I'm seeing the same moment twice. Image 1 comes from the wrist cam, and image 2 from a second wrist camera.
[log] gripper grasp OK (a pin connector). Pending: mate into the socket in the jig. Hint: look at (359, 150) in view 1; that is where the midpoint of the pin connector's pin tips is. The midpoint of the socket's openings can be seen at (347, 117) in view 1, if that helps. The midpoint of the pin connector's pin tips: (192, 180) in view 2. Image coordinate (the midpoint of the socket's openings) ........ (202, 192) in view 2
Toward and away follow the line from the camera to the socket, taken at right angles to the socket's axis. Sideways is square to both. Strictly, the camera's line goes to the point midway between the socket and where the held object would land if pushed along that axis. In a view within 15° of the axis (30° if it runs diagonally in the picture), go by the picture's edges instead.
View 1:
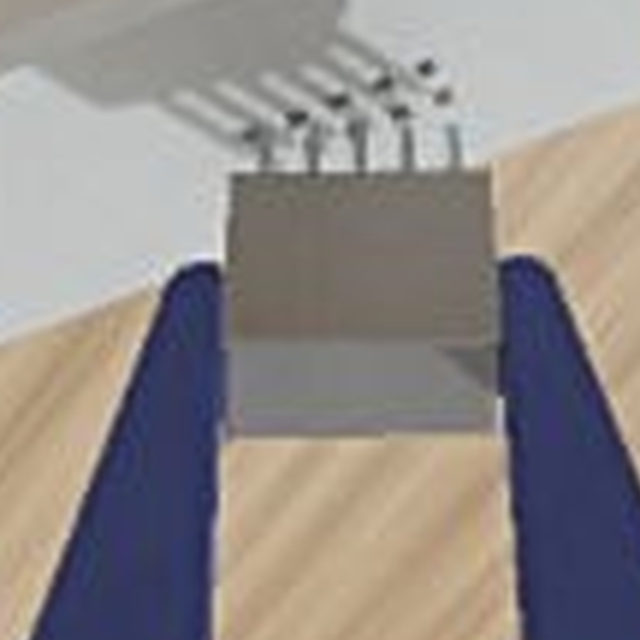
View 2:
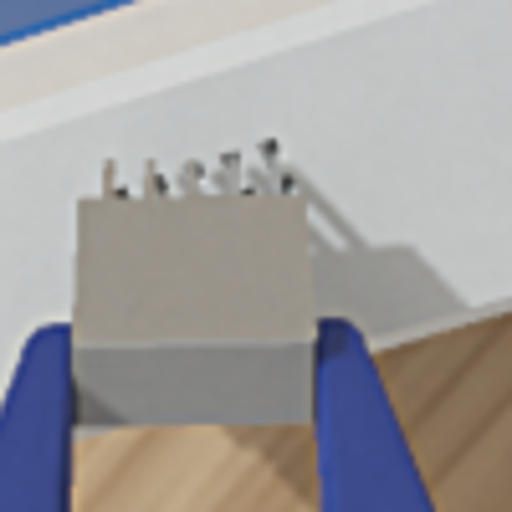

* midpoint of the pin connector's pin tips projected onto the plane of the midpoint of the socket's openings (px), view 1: (355, 132)
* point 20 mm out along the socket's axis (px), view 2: (153, 320)

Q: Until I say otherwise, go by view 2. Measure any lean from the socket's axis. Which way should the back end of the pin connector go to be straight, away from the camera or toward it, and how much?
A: Toward the camera, 9.6 degrees.
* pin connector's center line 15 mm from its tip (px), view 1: (361, 322)

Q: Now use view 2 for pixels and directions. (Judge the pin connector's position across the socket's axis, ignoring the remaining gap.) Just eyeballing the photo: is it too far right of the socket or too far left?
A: It's too far left.

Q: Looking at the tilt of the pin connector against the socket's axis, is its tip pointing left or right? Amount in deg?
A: left, 12.3°

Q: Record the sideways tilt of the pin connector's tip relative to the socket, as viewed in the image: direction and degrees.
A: Left, 12.3°
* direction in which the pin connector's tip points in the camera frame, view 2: [-0.03, -0.43, 0.90]
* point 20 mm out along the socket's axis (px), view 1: (408, 411)

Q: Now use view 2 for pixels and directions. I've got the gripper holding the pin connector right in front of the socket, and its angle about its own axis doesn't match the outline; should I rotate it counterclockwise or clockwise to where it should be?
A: Rotate it 21.2° counterclockwise.

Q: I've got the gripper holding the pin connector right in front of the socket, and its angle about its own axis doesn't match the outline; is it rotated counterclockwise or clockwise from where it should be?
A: It's rotated 21.2° clockwise from where it should be.
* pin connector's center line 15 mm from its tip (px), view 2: (194, 326)
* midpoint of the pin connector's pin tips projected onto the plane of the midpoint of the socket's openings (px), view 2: (195, 172)
